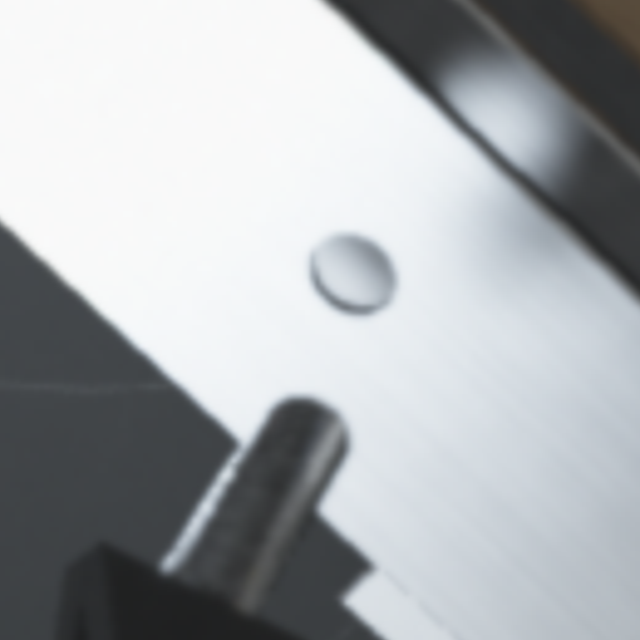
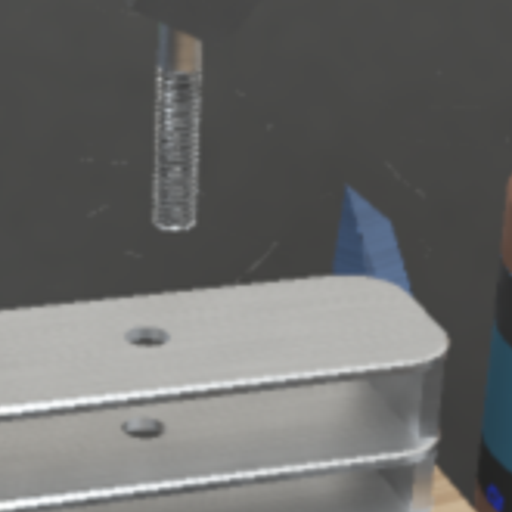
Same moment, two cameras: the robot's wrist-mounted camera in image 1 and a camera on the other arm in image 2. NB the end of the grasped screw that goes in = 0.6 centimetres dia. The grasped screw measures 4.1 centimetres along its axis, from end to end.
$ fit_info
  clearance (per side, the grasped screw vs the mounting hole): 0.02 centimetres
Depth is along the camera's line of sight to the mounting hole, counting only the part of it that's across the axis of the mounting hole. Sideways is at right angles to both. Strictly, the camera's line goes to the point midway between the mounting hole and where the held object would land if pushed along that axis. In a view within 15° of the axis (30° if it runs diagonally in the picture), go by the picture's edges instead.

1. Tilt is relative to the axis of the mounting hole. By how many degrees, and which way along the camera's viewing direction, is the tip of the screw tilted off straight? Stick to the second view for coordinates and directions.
1.8° toward the camera
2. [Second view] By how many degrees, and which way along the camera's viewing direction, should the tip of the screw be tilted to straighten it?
1.8° away from the camera
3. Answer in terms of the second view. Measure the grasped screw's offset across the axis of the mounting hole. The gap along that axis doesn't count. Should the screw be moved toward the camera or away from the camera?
toward the camera
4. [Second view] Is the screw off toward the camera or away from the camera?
away from the camera
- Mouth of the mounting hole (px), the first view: (352, 274)
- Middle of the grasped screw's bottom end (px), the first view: (307, 433)
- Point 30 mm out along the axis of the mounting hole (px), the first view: (198, 502)
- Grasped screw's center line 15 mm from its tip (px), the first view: (232, 556)
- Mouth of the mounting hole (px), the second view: (147, 336)
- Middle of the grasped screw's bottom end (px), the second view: (174, 223)
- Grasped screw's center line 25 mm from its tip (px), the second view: (179, 45)
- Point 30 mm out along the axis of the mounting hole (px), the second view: (153, 133)
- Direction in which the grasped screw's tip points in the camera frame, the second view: [-0.02, 0.89, 0.46]
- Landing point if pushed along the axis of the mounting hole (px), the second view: (170, 334)
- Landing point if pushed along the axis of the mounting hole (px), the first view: (386, 310)
